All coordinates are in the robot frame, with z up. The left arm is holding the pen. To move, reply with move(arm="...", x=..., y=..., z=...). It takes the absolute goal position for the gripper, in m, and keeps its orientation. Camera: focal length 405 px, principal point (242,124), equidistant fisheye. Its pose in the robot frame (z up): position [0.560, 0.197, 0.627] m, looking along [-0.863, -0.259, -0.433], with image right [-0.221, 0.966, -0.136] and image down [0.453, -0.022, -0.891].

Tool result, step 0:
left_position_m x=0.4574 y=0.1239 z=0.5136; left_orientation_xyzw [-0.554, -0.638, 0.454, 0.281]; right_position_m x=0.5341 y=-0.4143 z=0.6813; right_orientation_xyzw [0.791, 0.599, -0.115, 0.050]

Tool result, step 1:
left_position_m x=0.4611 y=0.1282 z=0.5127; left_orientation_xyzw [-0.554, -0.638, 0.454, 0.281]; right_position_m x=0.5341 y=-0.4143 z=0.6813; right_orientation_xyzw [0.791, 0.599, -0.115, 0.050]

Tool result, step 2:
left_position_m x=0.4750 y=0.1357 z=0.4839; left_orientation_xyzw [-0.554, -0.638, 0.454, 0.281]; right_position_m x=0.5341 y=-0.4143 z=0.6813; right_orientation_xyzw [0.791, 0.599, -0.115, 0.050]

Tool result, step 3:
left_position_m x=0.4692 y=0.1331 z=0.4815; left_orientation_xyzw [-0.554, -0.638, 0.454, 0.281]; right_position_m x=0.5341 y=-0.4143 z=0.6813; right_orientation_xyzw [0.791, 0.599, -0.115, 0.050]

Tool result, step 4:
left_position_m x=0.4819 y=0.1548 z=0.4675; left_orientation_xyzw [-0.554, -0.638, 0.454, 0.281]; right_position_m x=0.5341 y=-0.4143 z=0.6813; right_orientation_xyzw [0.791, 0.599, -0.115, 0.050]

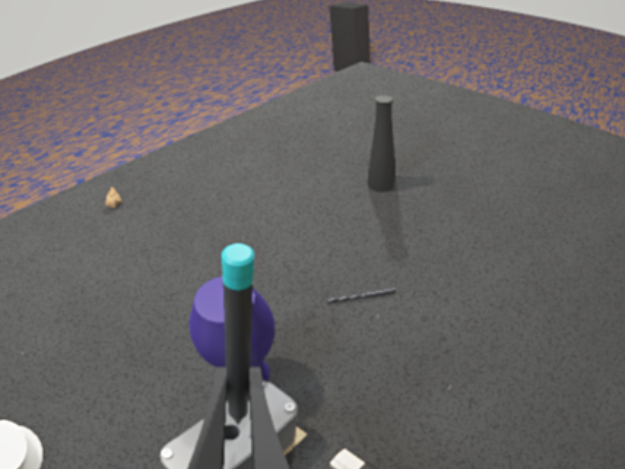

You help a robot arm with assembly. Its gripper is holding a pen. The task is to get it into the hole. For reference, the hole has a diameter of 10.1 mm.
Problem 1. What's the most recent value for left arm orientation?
[-0.554, -0.638, 0.454, 0.281]
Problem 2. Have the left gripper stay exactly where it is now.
move(arm="left", x=0.4819, y=0.1548, z=0.4675)
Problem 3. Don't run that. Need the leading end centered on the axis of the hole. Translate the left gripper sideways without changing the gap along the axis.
move(arm="left", x=0.4830, y=0.1500, z=0.4678)
